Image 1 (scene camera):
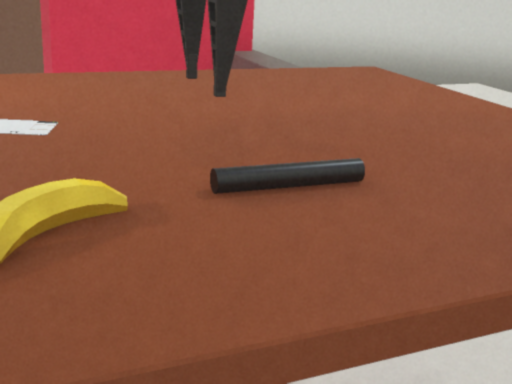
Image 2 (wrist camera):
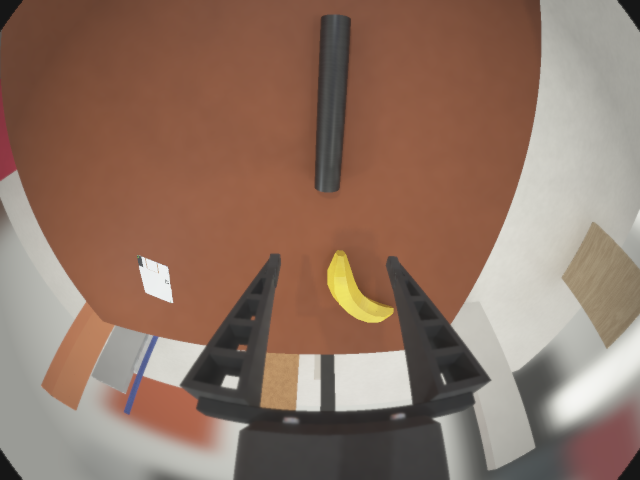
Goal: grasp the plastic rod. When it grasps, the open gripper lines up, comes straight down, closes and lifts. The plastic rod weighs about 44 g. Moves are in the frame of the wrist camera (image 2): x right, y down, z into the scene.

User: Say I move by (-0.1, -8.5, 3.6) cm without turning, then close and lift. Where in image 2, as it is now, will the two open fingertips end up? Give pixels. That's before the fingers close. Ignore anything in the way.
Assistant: (289, 145) and (370, 148)

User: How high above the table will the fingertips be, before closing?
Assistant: 1.1 cm

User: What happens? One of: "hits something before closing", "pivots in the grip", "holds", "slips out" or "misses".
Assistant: holds

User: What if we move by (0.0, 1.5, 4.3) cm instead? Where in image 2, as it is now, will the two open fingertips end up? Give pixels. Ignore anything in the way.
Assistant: (290, 273) and (371, 275)

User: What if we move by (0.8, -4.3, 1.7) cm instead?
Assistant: (297, 192) and (389, 195)
